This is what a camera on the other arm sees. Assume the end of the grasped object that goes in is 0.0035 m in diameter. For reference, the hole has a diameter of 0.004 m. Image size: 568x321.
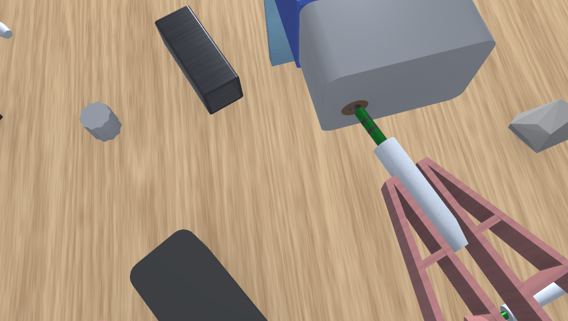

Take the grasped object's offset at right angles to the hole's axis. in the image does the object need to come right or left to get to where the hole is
left
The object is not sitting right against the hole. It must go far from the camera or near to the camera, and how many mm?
Near to the camera, by 1.3 mm.
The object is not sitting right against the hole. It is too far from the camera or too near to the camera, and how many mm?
Too far from the camera, by 1.3 mm.
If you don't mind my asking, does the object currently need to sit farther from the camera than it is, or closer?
closer
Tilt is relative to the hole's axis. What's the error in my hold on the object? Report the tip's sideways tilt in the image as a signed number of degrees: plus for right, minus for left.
-15°
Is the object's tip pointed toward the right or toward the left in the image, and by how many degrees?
Toward the left, 15°
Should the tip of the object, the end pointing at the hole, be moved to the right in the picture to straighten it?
Yes
